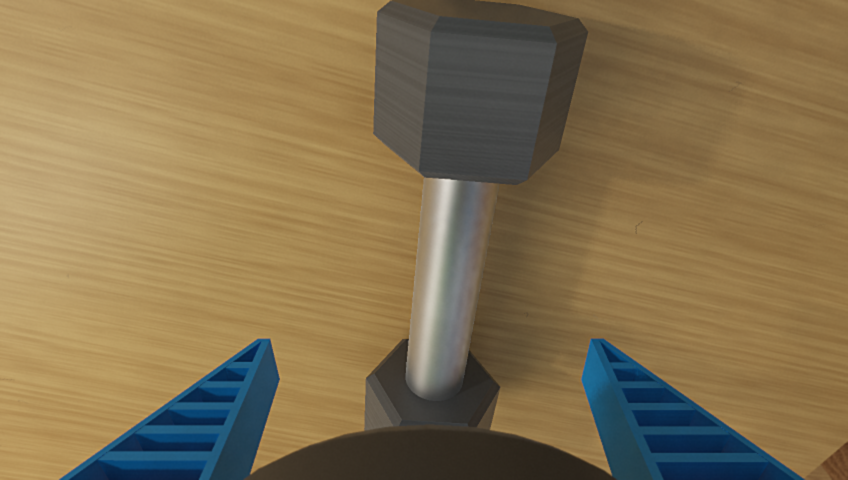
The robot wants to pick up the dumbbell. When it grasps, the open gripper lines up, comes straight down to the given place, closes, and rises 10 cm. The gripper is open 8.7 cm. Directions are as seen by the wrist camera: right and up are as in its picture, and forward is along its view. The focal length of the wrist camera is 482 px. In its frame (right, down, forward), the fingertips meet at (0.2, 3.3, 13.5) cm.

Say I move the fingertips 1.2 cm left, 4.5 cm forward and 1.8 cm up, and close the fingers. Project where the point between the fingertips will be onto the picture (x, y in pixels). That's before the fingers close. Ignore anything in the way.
(395, 281)

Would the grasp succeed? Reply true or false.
true

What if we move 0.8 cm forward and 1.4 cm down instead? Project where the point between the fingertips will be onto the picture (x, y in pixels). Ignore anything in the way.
(429, 400)

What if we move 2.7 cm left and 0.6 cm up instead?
(334, 337)

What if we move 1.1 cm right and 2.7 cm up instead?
(469, 263)

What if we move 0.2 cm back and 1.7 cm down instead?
(430, 422)

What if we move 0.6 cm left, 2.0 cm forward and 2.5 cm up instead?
(411, 266)

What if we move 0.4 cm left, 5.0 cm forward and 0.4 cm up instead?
(418, 315)

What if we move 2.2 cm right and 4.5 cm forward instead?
(488, 328)

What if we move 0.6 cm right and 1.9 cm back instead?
(457, 378)
